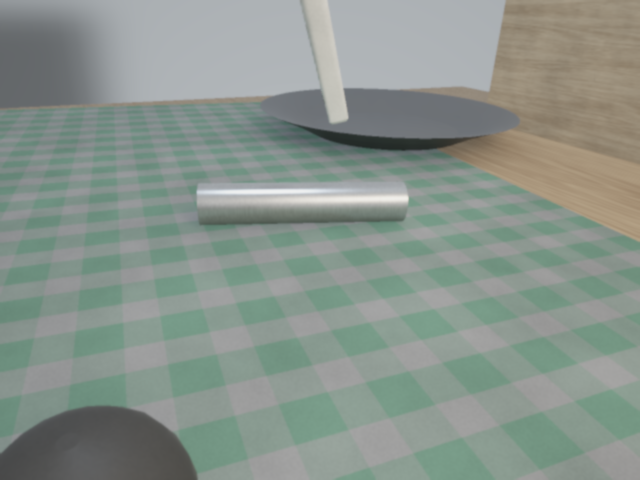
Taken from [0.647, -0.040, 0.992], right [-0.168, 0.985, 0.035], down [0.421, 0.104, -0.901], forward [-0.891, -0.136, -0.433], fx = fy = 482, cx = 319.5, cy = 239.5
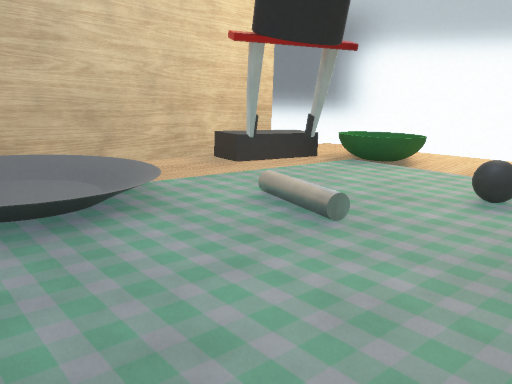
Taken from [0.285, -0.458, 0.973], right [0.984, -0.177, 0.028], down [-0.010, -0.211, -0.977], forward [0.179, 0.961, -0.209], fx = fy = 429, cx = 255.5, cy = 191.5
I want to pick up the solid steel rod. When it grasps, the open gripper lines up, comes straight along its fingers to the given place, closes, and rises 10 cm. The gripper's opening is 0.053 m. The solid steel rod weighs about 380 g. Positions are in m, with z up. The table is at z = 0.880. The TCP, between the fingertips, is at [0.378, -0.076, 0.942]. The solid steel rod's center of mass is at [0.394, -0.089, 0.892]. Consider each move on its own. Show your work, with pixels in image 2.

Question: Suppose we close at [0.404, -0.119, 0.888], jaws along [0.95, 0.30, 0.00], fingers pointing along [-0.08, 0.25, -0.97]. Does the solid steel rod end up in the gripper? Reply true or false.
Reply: Open fingertips: [293, 206] and [344, 201]
Their height above the table: 0.008 m
Way in: clear.
The fingers overlap it by 0.017 m from their tips.
Width at the pads: 0.022 m
Once gripped, the pads press on it head-on.
Weight: about 380 g
Center of mass: [298, 192]
The pads can hold that.
Answer: true

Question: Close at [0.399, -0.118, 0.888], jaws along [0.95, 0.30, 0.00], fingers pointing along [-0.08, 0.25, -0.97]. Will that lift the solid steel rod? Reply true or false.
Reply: Open fingertips: [287, 205] and [338, 200]
Their height above the table: 0.008 m
Way in: clear.
The fingers overlap it by 0.016 m from their tips.
Width at the pads: 0.023 m
Once gripped, the pads press on it head-on.
Weight: about 380 g
Center of mass: [298, 192]
The pads can hold that.
Answer: true

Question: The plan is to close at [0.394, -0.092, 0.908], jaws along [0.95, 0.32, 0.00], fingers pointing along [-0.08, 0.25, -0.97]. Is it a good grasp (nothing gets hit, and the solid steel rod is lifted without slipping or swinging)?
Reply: Open fingertips: [276, 176] and [324, 173]
Their height above the table: 0.028 m
Way in: clear.
Between the pads: nothing. They close 0.004 m short of it.
Answer: No

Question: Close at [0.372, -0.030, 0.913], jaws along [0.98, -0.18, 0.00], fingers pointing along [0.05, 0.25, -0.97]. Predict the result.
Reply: Open fingertips: [237, 159] and [289, 161]
Their height above the table: 0.033 m
Way in: clear.
Between the pads: nothing. They close 0.009 m short of it.
Answer: The fingers miss it, and close on air.

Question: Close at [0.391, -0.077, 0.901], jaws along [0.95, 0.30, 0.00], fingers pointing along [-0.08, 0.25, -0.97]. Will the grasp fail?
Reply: Open fingertips: [267, 181] and [316, 177]
Their height above the table: 0.021 m
Way in: clear.
The fingers overlap it by 0.003 m from their tips.
They meet a corner or a slope.
That's too steep for friction to hold.
Answer: Yes.

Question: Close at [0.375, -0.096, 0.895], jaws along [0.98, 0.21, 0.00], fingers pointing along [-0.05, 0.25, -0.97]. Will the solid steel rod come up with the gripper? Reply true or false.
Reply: Open fingertips: [252, 191] and [307, 188]
Their height above the table: 0.015 m
Way in: a finger hits the solid steel rod at [310, 184].
Answer: false
